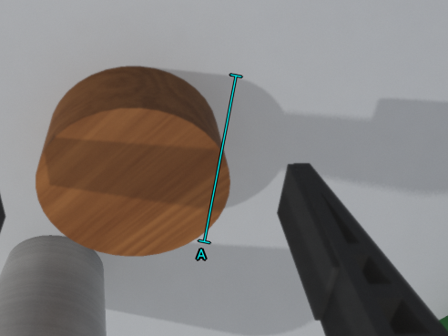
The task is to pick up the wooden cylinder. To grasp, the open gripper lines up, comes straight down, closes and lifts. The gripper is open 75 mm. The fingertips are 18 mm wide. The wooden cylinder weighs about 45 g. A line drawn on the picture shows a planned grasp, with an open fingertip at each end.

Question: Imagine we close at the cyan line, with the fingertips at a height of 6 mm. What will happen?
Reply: It slips out as the fingers close.
